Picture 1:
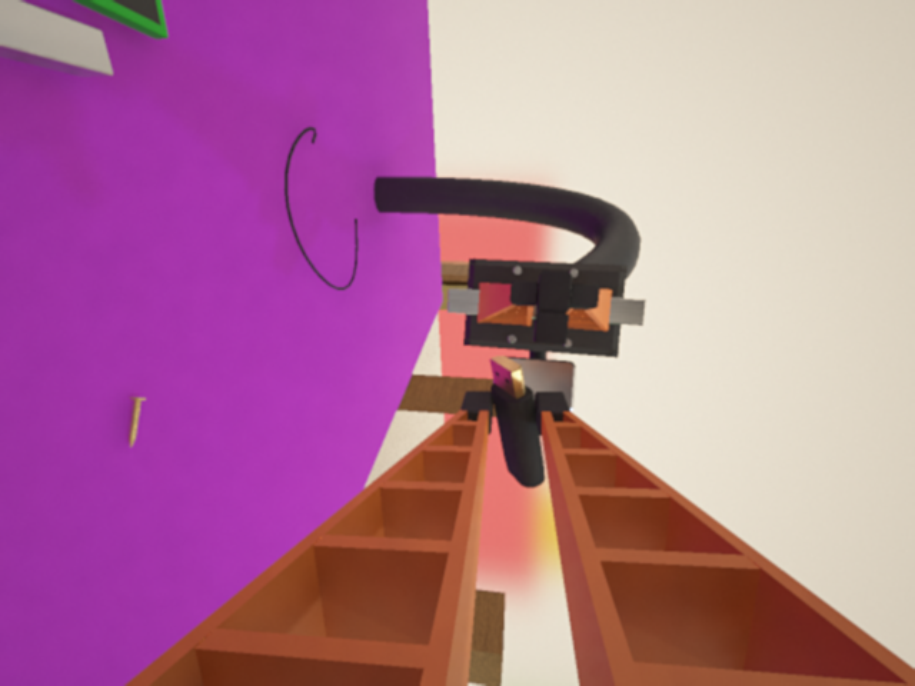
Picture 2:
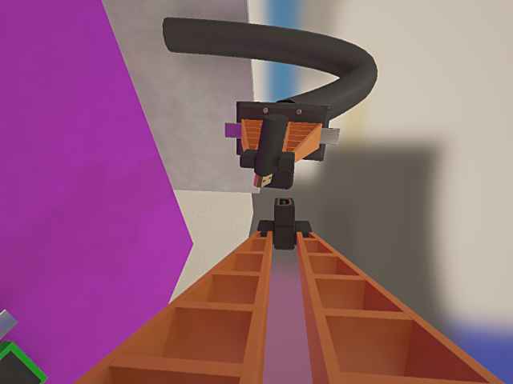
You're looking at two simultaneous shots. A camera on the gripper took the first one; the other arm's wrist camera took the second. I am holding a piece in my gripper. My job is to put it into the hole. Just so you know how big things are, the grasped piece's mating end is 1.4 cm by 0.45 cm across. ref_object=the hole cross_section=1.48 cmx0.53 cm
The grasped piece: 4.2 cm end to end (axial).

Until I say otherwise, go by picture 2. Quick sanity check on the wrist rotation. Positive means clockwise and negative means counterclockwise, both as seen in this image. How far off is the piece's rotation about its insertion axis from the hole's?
32.0°
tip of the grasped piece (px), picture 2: (262, 183)
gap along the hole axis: 6.5 mm
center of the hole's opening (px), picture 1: (548, 343)

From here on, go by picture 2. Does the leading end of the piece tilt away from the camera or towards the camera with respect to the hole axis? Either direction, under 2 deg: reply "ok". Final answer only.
away

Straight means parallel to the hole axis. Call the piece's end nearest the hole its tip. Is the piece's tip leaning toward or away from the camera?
It's leaning away from the camera.
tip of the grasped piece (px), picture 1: (506, 362)
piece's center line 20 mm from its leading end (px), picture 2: (268, 155)

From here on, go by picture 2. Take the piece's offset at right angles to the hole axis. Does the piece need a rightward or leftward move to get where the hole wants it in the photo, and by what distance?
Rightward, 12.4 mm

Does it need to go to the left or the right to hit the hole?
right
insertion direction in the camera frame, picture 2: [0.02, 0.98, 0.20]
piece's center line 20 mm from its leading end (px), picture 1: (516, 418)
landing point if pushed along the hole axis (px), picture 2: (263, 193)

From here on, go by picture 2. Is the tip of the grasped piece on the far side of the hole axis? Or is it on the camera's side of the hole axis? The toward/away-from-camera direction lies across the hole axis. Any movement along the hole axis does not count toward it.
far side

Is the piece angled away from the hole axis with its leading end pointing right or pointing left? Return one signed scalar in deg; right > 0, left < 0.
-11.3

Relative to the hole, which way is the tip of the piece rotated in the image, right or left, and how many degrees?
Left, 11.3 degrees
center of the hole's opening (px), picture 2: (284, 201)
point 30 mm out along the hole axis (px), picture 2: (284, 145)
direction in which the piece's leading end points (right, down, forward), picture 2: [-0.16, 0.81, 0.56]
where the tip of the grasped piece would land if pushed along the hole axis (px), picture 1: (508, 341)
